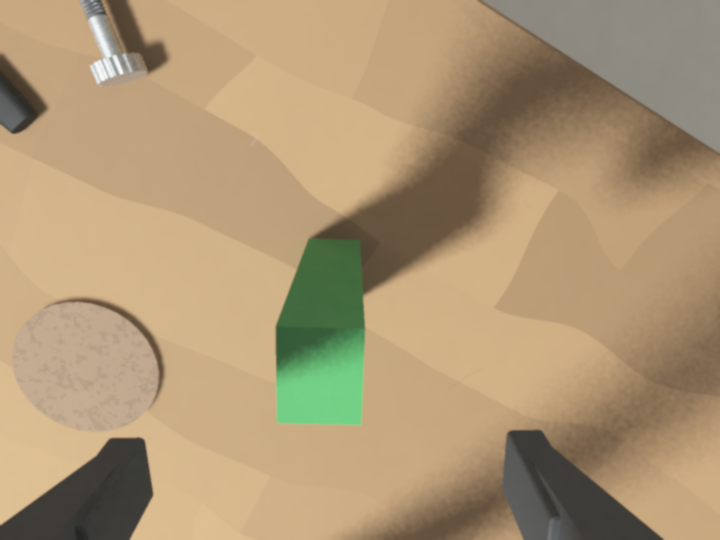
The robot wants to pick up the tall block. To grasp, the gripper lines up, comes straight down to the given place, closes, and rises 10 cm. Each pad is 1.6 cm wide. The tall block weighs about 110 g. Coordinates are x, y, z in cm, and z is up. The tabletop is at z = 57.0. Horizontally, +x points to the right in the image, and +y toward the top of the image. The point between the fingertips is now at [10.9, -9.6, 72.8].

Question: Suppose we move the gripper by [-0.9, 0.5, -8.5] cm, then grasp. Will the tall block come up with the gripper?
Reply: Yes.

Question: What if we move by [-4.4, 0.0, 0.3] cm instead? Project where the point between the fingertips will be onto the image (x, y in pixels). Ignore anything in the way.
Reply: [160, 472]

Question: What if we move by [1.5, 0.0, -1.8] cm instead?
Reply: [381, 424]

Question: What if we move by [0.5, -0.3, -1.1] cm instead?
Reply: [346, 447]

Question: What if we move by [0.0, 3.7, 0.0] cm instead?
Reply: [324, 335]
